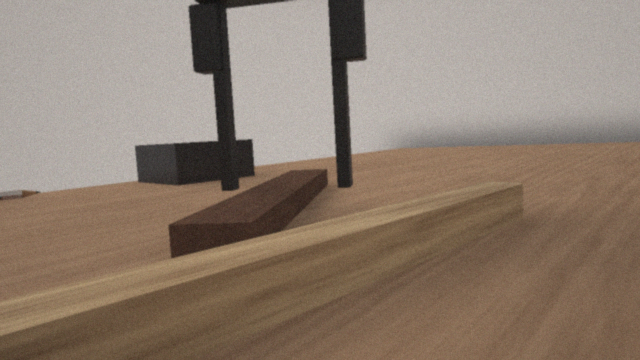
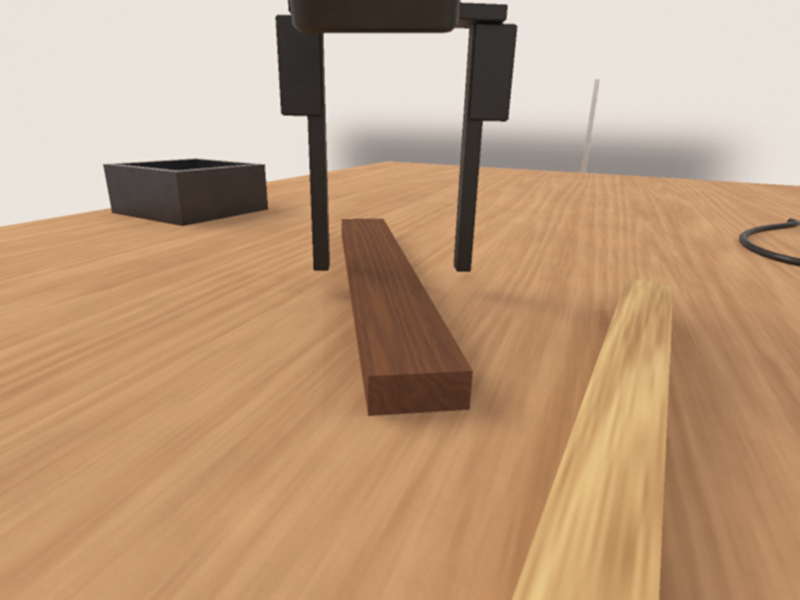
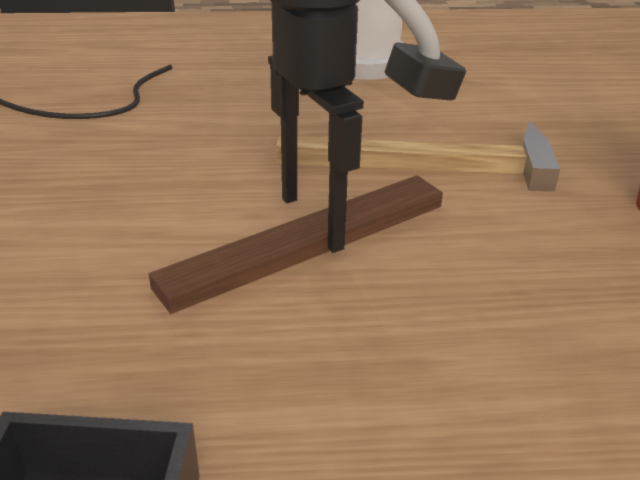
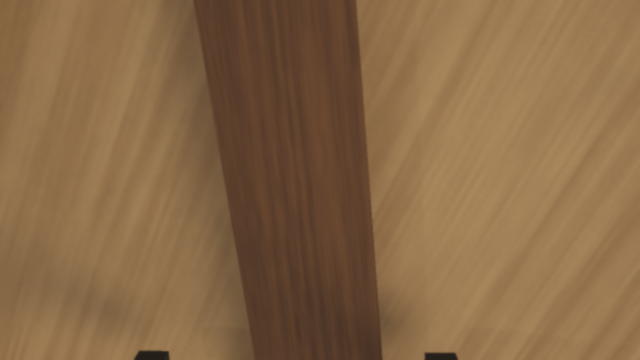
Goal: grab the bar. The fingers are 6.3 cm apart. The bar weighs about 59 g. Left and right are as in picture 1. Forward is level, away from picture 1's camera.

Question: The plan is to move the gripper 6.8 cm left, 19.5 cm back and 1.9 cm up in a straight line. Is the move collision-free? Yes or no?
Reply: Yes
